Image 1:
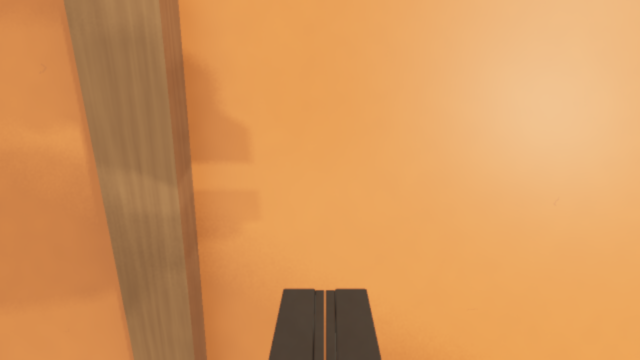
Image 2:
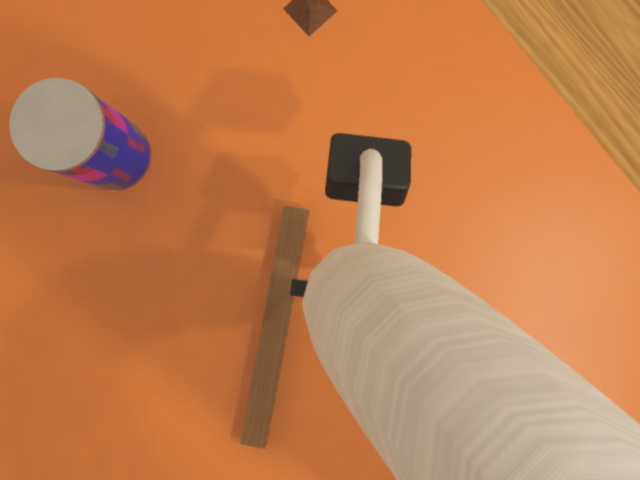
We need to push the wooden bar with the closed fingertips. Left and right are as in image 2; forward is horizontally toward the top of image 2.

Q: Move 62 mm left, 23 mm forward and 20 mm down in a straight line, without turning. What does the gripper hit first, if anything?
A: Nothing
